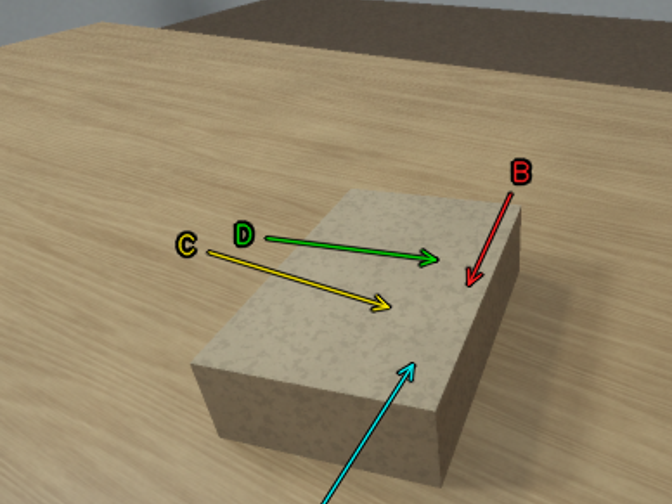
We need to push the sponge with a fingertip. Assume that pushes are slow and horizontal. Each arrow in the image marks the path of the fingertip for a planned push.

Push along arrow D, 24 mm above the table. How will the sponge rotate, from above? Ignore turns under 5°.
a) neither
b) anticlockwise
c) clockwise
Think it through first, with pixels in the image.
The push goes from (266, 238) to (435, 259).
In the image, it goes mostly right.
The center of mass is at (387, 308). Projected to the push's height, it's at (384, 287).
The push's line passes above the center of mass.
Pushing right, above the center of mass, turns it clockwise.
Answer: c
